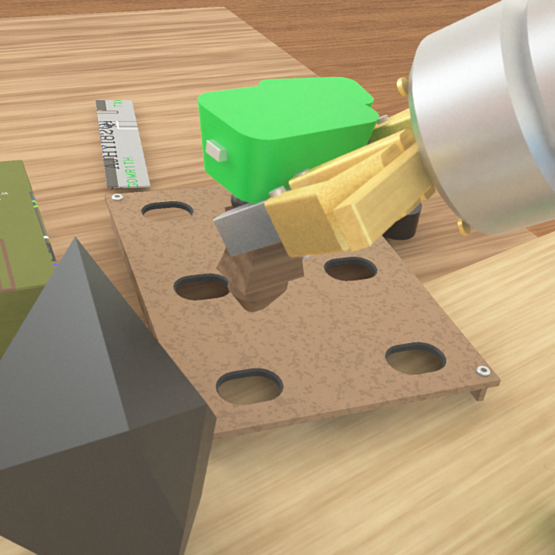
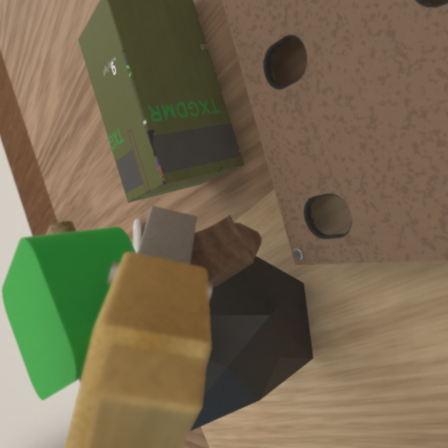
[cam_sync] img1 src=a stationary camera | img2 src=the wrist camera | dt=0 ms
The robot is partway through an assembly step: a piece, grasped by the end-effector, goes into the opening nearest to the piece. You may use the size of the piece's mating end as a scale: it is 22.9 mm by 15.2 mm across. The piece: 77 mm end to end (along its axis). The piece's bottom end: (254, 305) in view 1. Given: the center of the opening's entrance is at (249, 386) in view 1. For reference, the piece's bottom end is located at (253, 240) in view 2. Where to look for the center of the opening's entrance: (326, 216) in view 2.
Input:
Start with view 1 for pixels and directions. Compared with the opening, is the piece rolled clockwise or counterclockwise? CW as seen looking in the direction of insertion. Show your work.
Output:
Across its tip, its midline runs from (244, 309) to (264, 302)
Matched to the opening, that would run from (242, 306) to (266, 304)
So it's rolled about 18° counterclockwise
Final answer: counterclockwise
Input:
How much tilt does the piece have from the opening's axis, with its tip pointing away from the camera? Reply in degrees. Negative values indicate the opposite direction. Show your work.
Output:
Tip at (254, 305)
50 mm back along its center line: (276, 184)
If it were straight, that would be at (268, 184)
The difference has a component of 1.4 px farther from the camera
At about 1.46 px/mm, that's 1.4 / 1.46 = 1.0 mm
Its tail end leans asin(1.0 / 50) = 1° that way, so its tip points closer to the camera
Final answer: -1
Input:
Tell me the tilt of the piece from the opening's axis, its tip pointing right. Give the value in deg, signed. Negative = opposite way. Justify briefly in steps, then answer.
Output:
Tip at (254, 305)
50 mm back along its center line: (276, 184)
If it were straight, that would be at (268, 184)
The difference has a component of 7.6 px right
At about 3.05 px/mm, that's 7.6 / 3.05 = 2.5 mm
Its tail end leans asin(2.5 / 50) = 3° that way, so its tip points left
Final answer: -3
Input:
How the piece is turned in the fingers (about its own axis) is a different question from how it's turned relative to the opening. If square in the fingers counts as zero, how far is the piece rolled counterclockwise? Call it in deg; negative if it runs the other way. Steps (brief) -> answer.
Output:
Across its tip, its midline runs from (244, 309) to (264, 302)
Square in the fingers, that would run from (247, 311) to (260, 300)
So it's rolled about 22° clockwise
Final answer: -22
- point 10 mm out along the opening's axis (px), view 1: (252, 366)
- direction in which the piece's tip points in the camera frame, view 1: [-0.16, 0.82, 0.55]
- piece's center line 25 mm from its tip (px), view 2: (198, 261)
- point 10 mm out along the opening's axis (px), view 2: (310, 223)
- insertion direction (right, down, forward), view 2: [0.75, -0.22, 0.62]
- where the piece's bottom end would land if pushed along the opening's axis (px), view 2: (323, 213)
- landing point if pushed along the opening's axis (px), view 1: (245, 384)
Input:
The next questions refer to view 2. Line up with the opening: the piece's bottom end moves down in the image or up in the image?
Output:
down
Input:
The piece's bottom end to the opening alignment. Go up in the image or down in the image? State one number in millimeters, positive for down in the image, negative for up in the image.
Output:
1.7
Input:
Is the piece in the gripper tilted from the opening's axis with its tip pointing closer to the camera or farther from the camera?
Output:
farther
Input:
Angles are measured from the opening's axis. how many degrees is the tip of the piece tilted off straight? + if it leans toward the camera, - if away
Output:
-3°
